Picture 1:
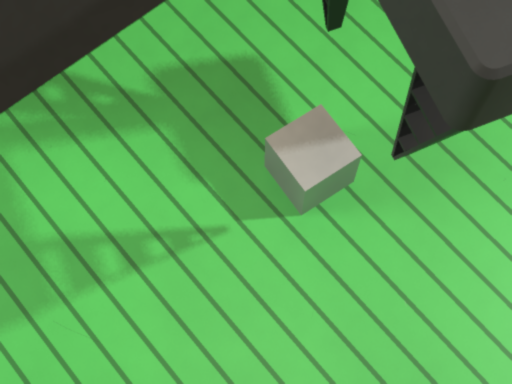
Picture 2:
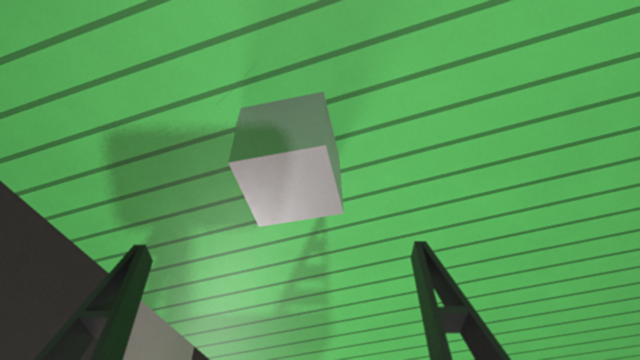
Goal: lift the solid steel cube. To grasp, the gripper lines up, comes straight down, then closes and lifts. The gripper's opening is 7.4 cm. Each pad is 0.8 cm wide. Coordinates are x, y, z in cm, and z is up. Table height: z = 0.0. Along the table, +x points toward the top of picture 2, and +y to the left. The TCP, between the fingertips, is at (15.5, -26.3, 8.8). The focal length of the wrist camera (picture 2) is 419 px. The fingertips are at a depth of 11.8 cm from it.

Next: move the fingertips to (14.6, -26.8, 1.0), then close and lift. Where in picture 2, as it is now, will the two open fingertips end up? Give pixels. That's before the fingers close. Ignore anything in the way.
(217, 121) and (387, 119)

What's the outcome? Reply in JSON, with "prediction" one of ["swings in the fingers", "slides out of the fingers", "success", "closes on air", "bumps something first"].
{"prediction": "success"}
